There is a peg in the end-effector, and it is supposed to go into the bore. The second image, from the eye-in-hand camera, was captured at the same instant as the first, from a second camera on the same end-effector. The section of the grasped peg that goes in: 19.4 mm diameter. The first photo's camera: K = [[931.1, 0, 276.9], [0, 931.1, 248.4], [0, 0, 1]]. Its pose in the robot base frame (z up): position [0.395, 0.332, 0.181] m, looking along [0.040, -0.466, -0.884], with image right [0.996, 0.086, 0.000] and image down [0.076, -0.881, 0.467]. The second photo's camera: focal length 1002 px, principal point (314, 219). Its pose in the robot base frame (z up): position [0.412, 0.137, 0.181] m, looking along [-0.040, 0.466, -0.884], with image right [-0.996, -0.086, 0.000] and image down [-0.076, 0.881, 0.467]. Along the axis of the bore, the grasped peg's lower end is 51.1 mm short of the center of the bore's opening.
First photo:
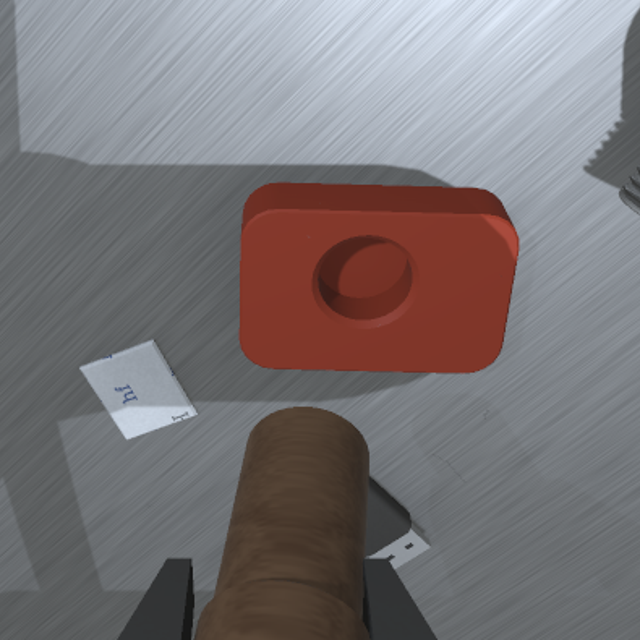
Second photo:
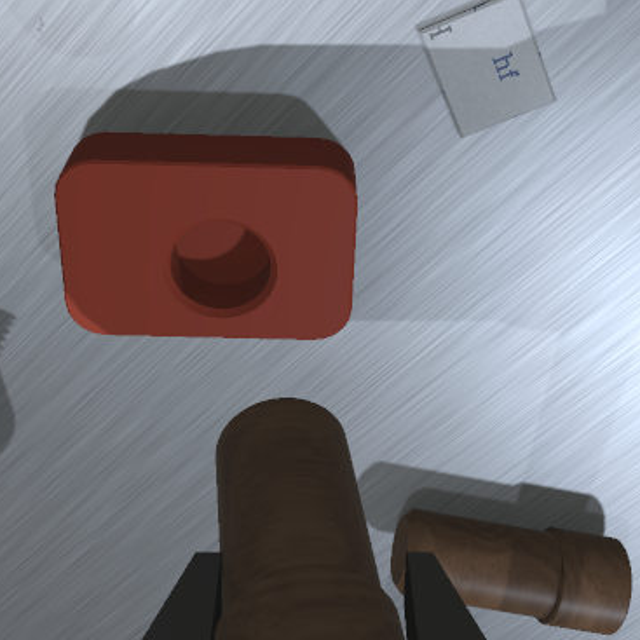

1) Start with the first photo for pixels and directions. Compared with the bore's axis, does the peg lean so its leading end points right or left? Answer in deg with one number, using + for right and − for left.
7
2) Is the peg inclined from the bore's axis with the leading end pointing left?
No
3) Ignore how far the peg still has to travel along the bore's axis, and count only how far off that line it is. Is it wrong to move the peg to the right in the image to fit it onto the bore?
No
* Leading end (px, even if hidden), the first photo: (308, 446)
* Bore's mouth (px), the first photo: (365, 283)
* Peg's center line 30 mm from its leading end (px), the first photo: (288, 601)
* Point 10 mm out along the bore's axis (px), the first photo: (369, 308)
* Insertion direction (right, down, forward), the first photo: [0.00, -0.47, 0.88]
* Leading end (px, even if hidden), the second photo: (280, 443)
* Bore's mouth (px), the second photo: (219, 269)
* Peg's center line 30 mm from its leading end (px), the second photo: (302, 599)
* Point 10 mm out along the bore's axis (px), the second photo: (215, 297)
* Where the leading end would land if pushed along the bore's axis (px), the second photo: (288, 268)
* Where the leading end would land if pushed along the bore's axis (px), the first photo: (301, 285)
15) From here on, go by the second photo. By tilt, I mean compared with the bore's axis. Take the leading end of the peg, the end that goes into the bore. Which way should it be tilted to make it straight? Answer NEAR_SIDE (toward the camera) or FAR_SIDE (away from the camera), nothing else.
NEAR_SIDE
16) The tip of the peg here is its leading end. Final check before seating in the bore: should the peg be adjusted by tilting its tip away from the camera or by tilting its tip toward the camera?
It should be adjusted by tilting its tip 3° toward the camera.
